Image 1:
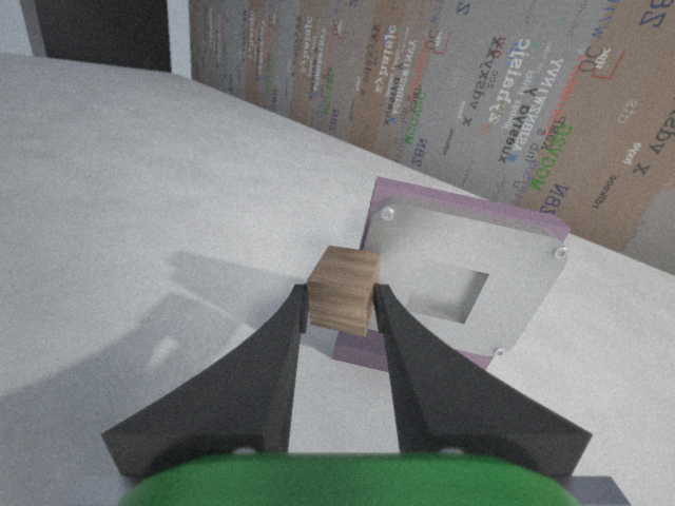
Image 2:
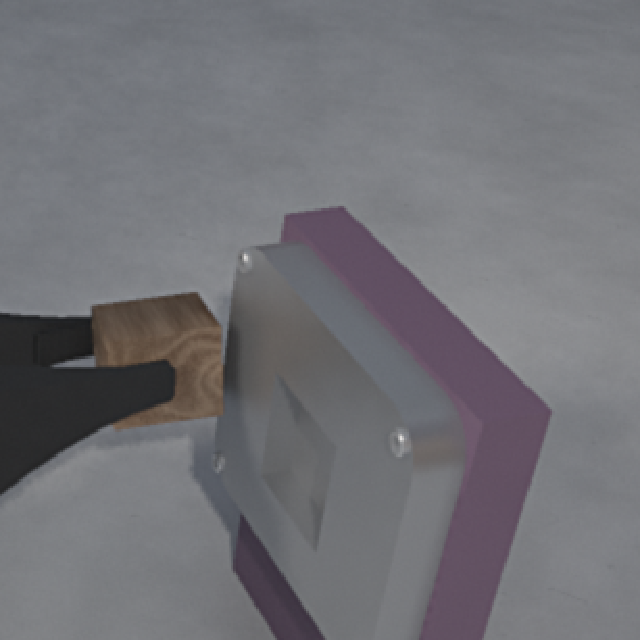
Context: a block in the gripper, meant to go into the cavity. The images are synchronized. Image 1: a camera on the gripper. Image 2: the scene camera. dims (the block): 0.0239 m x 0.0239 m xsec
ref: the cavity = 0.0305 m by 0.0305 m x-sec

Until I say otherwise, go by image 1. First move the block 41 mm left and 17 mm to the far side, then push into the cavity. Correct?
No. That move goes the wrong way. Swing the block's rear end 10° right and 2° to the near side, pivoting on its leading end. Twist it 11° clockwise, as seen from its rear end. Shift the block 41 mm right and 17 mm to the far side. Then push it straight in.
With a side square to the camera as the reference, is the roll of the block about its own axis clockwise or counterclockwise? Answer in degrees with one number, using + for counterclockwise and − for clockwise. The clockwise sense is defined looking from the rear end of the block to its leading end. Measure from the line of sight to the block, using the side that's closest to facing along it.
19
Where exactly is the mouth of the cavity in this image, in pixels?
(444, 293)
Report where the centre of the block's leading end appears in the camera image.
(354, 270)
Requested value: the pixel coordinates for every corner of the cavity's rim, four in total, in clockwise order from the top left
(423, 258), (489, 274), (464, 324), (404, 310)
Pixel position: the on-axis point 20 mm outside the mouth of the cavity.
(451, 321)
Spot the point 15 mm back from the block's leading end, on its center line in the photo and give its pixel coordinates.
(345, 289)
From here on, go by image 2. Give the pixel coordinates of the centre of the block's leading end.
(210, 352)
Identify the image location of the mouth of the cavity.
(295, 462)
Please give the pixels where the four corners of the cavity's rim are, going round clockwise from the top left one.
(276, 371), (336, 447), (315, 554), (260, 475)
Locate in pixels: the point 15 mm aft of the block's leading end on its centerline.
(152, 360)
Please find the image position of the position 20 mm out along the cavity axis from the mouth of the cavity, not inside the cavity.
(216, 476)
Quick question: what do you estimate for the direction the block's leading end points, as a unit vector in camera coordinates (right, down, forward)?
[0.99, -0.15, 0.09]
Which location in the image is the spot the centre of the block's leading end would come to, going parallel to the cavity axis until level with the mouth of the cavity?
(220, 350)
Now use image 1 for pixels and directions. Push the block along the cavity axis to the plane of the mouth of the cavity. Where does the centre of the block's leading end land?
(354, 267)
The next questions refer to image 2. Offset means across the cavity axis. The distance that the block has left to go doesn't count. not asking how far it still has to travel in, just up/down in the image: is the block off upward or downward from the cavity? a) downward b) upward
b
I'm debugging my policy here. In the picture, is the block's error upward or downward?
Upward
